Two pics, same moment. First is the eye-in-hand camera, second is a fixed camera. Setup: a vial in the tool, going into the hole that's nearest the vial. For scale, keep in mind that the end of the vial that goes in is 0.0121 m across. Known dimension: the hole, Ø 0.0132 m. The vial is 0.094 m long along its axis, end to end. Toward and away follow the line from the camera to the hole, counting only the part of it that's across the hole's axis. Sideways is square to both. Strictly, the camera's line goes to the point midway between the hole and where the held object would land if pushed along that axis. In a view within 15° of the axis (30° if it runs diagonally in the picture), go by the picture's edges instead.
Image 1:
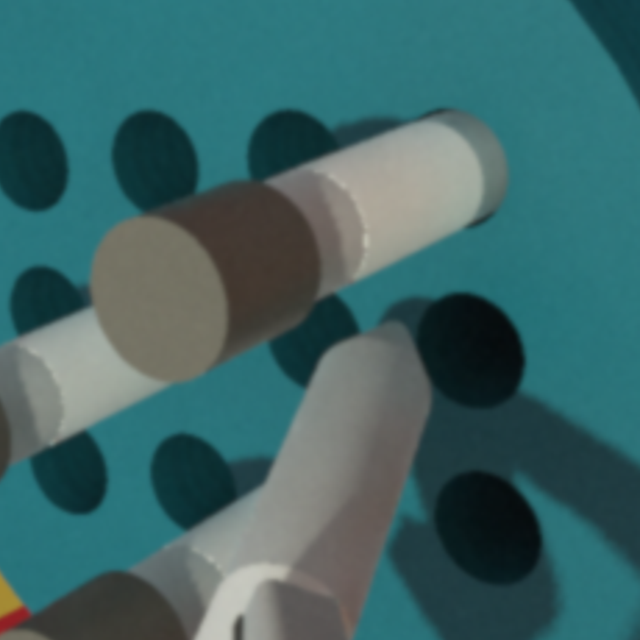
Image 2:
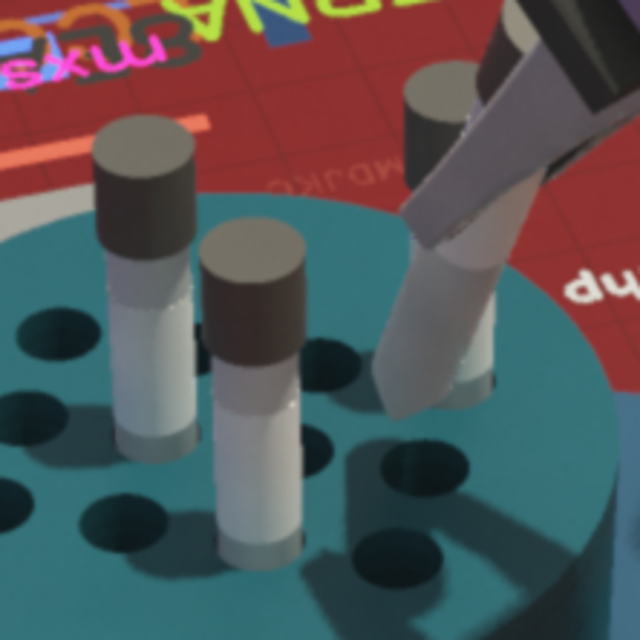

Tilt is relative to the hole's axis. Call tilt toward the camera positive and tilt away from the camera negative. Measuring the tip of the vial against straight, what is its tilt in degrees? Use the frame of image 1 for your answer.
-6.5°
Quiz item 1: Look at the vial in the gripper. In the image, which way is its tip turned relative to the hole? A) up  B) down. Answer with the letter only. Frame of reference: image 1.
A
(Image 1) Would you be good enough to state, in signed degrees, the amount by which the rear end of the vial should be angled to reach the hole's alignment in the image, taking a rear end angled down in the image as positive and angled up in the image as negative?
-20.8°
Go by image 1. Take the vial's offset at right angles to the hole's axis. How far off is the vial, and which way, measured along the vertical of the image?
5.7 mm toward the top
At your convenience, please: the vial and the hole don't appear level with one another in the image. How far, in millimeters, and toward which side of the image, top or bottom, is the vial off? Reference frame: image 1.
Toward the top, 5.7 mm
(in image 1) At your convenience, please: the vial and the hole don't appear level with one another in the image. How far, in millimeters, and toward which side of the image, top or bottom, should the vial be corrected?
Toward the bottom, 5.7 mm
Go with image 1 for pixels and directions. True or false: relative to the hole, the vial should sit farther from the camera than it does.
False
